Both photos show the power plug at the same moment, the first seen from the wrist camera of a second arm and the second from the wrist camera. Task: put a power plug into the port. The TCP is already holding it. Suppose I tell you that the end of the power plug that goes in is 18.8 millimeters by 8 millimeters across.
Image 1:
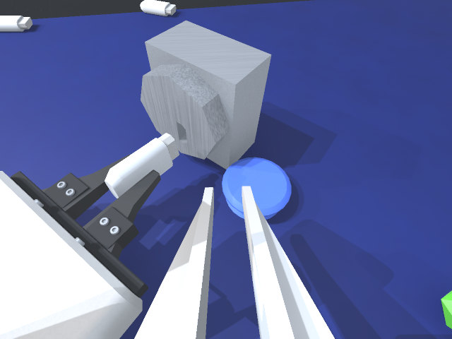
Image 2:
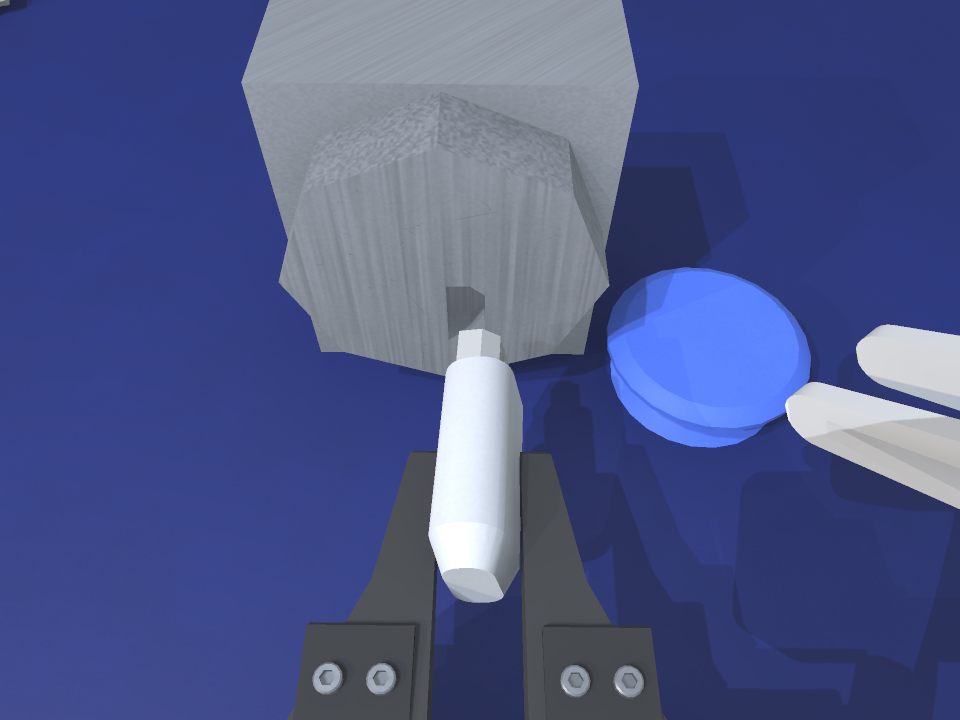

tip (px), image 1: [173, 145]
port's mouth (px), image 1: [182, 133]
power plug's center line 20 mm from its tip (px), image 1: [151, 162]
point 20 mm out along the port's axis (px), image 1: [162, 150]
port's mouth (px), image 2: [466, 314]
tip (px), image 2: [487, 357]
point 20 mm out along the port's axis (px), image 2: [464, 389]
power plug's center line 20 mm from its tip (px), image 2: [482, 437]
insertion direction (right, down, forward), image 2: [0.01, -0.81, 0.58]
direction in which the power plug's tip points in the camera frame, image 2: [0.06, -0.78, 0.62]
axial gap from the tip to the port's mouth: 1.37 cm
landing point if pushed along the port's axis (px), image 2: [487, 307]
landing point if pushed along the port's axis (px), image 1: [186, 134]
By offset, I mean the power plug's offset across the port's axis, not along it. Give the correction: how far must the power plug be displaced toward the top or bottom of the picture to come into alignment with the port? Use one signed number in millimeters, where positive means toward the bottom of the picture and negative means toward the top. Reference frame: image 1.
-2.4 mm
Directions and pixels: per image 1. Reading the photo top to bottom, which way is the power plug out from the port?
Toward the bottom
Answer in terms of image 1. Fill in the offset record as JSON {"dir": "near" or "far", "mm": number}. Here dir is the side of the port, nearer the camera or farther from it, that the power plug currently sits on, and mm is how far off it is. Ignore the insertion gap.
{"dir": "near", "mm": 5.1}
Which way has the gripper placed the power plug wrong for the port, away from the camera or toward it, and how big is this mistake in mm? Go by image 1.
Toward the camera, 5.1 mm.
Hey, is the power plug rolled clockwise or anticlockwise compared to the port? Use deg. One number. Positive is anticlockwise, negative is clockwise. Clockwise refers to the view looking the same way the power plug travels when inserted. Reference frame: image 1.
12
